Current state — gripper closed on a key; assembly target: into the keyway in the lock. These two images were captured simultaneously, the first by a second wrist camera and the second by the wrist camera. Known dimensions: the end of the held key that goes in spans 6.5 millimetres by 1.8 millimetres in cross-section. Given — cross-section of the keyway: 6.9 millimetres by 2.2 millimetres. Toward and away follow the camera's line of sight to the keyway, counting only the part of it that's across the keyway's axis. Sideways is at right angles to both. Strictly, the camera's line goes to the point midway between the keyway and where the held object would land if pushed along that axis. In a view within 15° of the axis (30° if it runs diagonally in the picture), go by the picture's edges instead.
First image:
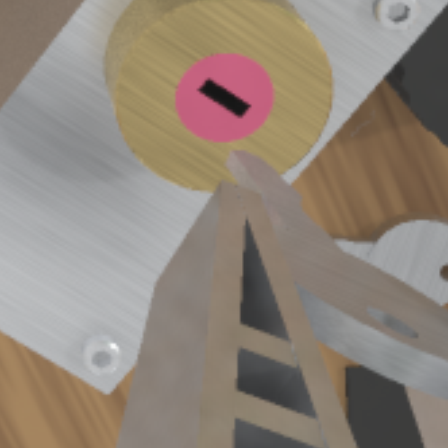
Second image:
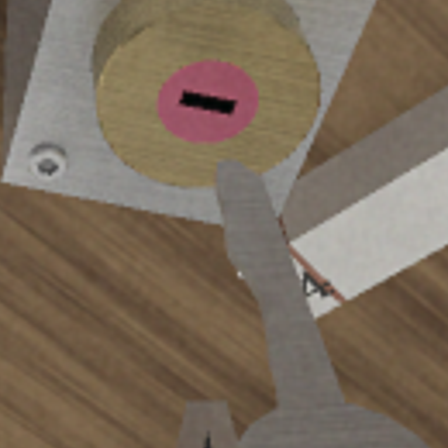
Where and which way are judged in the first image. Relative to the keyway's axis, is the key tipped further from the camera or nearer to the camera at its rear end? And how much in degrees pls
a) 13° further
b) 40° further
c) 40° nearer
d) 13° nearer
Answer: d
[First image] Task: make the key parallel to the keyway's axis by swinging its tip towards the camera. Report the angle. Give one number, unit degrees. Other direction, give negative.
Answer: +13
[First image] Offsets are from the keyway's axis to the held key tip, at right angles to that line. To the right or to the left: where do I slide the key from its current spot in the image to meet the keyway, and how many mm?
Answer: To the right, 1 mm
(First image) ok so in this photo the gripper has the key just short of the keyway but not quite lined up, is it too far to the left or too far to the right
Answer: too far to the left
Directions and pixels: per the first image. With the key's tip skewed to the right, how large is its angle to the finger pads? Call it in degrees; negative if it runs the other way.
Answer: +7
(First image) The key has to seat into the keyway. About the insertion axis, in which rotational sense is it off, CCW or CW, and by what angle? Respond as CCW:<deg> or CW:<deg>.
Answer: CCW:12
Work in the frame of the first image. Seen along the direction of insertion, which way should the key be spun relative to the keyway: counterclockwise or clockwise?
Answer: It should be spun clockwise.
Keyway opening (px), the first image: (224, 98)
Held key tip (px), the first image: (249, 161)
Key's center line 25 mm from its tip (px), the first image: (307, 237)
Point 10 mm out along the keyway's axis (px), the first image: (244, 136)
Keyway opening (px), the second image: (207, 102)
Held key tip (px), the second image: (225, 165)
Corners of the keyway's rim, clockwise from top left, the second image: (183, 90), (237, 100), (231, 115), (178, 104)
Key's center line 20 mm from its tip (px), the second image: (276, 314)
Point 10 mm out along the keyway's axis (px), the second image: (219, 150)
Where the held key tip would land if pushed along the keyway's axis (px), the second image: (208, 96)
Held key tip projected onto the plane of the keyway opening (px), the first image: (220, 104)
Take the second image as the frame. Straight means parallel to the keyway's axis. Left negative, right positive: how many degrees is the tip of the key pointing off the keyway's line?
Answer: -4°
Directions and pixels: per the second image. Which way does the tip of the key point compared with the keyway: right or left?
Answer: Left
